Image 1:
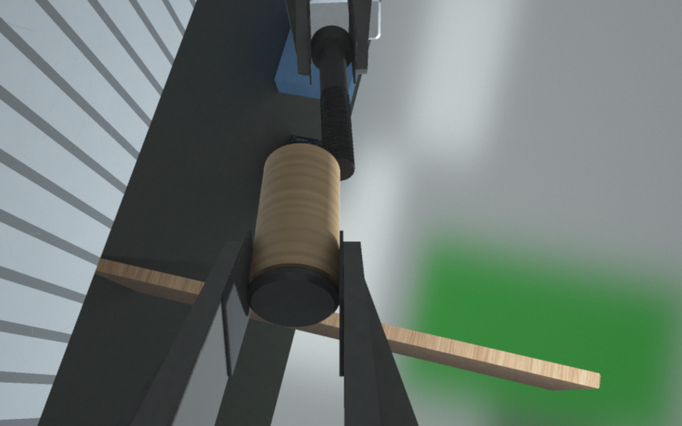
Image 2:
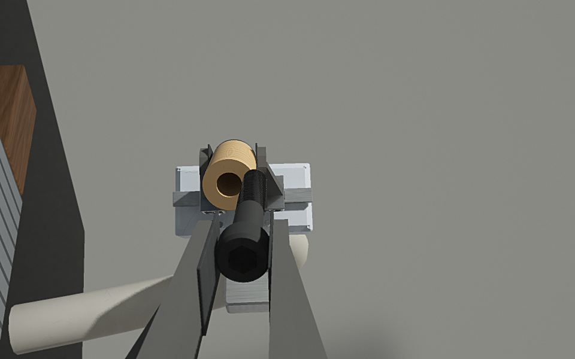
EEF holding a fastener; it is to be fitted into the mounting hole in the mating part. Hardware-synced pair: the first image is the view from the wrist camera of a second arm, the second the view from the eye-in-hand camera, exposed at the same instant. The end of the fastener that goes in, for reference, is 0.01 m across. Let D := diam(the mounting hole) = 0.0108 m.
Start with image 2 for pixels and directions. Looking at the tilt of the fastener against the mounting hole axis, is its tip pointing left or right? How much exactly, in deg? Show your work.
Tip at (254, 179)
50 mm back along its center line: (246, 232)
If it were straight, that would be at (253, 223)
The difference has a component of 5.8 px left
At about 3.26 px/mm, that's 5.8 / 3.26 = 1.8 mm
Its rear end leans asin(1.8 / 50) = 2° that way, so its tip points right
Final answer: 2° right

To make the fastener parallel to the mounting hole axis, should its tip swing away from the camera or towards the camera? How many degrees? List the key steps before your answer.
If it were straight, the fastener would be seen about 15° from end-on
It's seen about 19° from end-on
Its rear end leans 19 - 15 = 4° away from the camera, so its tip points towards the camera
Final answer: 4° away

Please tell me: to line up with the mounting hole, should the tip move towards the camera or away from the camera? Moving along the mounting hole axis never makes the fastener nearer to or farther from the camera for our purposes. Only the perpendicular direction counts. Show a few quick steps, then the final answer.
Image 2: tip at (254, 179), mounting hole at (229, 184)
Image 1: tip at (339, 170), mounting hole at (302, 172)
Let g be the gap along the axis, d the offset away from image 2's camera, and s the offset to the right in image 2
s ≈ 10.2 mm
In image 2 it looks -4.1 mm out along the axis: 0.28 g + 0.96 d - 0.09 s = -4.1
In image 1 it looks 1.4 mm out along the axis: 0.68 g + 0.71 d + 0.19 s = 1.4
Solving: g = 3.8 mm, d = -4.4 mm
Final answer: Away

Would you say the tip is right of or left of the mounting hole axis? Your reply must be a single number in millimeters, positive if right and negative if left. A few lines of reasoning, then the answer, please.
Tip at (254, 179), mounting hole at (229, 184)
Gap along the axis ≈ 4.0 mm
Pushed straight in, it lands at (254, 177)
Its miss has a component of 24.6 px right
Scale that way ≈ 2.41 px/mm
Offset = 24.6 / 2.41 = 10.2 mm
Final answer: 10.2

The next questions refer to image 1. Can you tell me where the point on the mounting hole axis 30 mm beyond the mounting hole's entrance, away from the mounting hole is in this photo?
(306, 110)

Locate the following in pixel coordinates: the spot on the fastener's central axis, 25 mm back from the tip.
(335, 116)

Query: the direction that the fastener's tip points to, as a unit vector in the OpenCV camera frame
[0.05, 0.77, -0.64]

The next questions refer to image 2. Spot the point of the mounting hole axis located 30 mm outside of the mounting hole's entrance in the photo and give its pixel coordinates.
(224, 208)

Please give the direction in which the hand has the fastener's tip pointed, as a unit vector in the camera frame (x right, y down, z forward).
[-0.01, -0.32, 0.95]

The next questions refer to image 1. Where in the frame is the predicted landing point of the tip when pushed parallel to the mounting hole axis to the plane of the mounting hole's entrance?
(339, 179)

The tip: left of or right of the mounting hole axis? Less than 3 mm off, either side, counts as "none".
Right
